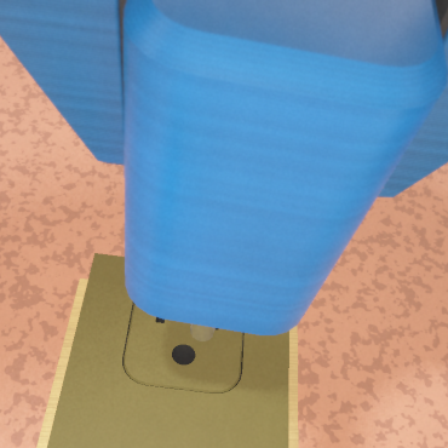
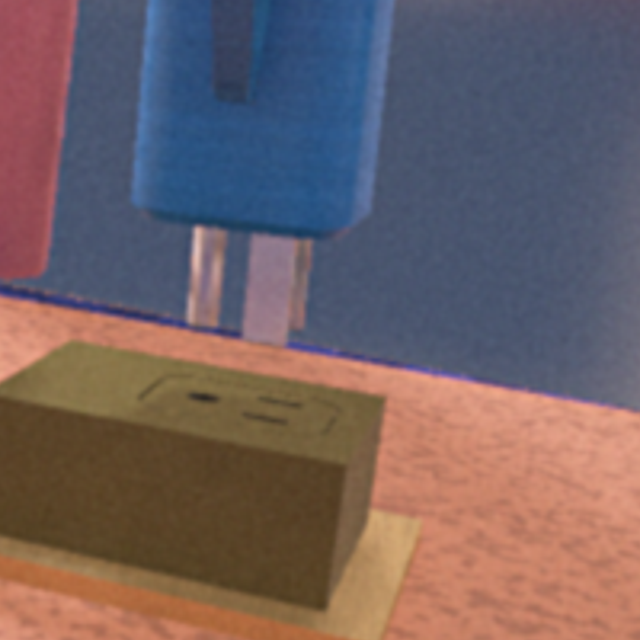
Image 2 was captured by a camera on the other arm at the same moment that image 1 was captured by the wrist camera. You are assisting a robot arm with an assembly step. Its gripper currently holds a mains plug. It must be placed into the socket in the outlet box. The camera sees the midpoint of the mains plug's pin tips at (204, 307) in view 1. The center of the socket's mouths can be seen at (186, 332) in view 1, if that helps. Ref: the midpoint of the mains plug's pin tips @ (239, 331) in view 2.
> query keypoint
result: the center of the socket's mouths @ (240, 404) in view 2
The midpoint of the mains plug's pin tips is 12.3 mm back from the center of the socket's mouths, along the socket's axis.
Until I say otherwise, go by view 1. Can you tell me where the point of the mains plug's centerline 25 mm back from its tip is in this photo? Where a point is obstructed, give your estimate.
(227, 224)
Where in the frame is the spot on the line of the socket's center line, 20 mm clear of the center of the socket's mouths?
(193, 278)
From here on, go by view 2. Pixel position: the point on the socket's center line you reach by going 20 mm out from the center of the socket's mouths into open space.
(256, 281)
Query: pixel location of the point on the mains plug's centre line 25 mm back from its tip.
(254, 173)
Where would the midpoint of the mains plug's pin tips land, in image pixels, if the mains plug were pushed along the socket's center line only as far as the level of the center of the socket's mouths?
(228, 406)
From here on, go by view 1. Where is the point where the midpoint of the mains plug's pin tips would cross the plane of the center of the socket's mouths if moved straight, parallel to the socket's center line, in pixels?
(199, 338)
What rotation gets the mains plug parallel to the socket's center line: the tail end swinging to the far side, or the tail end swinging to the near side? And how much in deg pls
Far side, 1°
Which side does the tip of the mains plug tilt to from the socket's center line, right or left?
Left
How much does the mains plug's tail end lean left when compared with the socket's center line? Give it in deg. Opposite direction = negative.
-2
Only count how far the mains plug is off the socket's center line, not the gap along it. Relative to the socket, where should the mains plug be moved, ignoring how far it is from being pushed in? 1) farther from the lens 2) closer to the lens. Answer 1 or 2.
1
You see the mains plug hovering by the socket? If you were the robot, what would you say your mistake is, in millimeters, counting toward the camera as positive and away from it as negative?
+1.0 mm
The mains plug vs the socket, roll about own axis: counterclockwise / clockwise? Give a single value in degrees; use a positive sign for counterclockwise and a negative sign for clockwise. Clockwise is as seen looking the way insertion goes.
-1
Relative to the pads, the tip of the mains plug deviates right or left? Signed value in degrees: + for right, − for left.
-2
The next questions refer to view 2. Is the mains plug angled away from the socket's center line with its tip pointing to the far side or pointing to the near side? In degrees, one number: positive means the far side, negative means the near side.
2
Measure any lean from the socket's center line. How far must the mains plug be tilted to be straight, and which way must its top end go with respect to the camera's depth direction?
2 degrees, top end away from the camera
